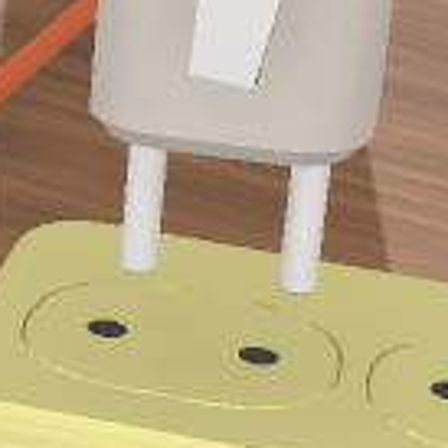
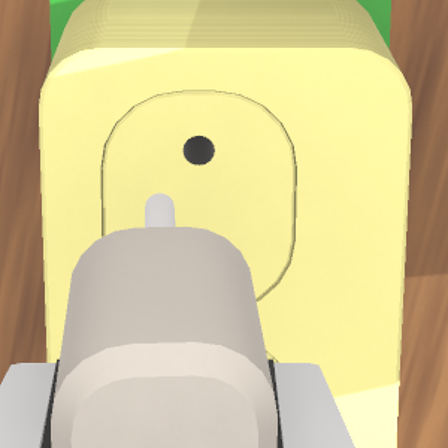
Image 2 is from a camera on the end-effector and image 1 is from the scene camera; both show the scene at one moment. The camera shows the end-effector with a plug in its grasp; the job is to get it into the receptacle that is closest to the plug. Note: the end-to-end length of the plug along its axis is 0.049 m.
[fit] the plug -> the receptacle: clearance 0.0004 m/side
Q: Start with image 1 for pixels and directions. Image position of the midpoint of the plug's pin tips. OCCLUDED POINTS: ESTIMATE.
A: (216, 279)

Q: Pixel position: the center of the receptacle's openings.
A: (182, 342)

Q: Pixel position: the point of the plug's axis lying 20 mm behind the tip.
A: (233, 117)

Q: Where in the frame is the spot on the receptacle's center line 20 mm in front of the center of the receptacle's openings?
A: (203, 191)

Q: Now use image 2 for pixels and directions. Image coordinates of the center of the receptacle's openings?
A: (198, 204)

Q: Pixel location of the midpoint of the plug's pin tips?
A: (160, 264)

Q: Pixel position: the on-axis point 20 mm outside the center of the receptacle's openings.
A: (199, 271)

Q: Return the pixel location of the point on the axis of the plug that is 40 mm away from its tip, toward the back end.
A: (164, 437)

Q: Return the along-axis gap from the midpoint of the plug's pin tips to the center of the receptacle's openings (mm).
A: 11.7 mm

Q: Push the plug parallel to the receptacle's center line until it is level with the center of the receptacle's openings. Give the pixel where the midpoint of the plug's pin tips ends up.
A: (162, 225)

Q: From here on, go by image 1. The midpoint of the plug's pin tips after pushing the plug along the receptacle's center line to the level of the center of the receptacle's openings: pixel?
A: (204, 367)

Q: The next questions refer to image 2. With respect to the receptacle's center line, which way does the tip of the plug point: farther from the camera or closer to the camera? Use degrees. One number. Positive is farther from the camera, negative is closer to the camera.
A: +3

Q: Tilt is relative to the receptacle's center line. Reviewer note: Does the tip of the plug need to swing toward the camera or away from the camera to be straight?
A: The tip needs to swing 3° toward the camera.

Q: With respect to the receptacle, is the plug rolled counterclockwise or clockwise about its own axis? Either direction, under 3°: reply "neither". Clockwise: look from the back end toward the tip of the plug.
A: neither

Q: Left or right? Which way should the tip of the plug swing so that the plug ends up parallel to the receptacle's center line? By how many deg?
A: right, 2°

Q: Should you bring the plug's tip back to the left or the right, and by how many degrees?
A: The right, 2°

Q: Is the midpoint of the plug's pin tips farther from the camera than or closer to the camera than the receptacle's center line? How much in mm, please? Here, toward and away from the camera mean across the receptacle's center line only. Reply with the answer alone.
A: farther, 3.8 mm

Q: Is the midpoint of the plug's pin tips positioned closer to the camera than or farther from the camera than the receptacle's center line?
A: farther

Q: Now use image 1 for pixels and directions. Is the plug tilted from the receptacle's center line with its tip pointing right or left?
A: right
